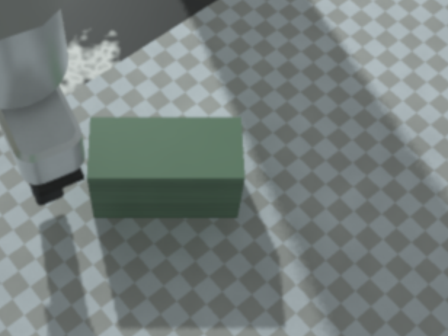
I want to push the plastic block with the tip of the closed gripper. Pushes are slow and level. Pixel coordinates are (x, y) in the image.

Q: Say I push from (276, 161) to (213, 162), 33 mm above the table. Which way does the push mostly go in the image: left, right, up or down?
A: left

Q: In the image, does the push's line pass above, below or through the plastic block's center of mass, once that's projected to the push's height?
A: Through it

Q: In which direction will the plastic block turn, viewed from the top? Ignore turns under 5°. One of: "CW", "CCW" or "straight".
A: straight
